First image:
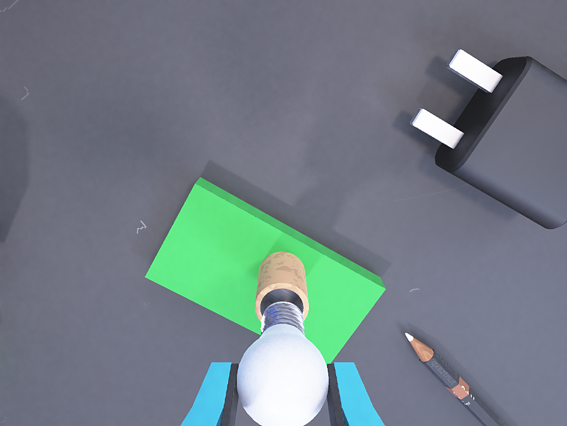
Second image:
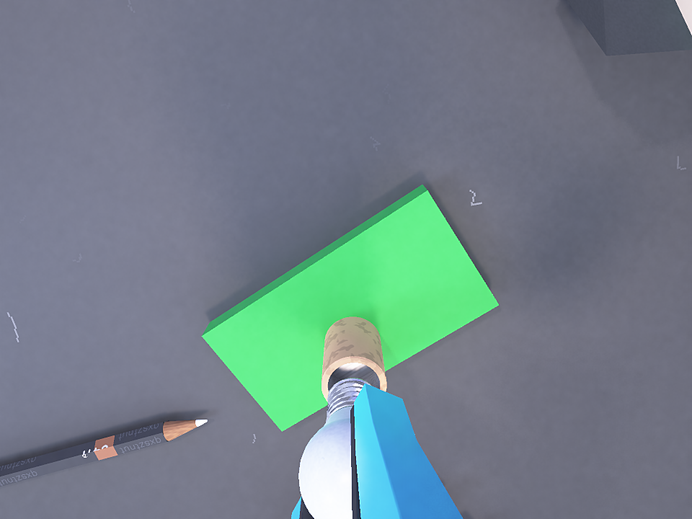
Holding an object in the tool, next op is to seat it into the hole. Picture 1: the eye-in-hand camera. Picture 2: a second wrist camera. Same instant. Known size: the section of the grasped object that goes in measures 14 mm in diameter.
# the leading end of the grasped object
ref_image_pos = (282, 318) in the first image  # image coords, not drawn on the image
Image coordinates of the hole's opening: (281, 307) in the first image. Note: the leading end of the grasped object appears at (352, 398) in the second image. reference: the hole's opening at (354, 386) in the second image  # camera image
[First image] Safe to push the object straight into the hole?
Yes. It's lined up and straight, so guide it straight in.
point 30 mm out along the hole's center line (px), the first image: (281, 364)
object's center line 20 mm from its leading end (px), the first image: (282, 356)
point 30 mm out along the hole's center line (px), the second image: (356, 457)
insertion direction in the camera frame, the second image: [0.00, -0.32, 0.95]
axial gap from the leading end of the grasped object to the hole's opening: 6 mm
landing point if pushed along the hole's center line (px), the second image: (352, 386)
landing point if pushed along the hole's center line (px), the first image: (282, 308)
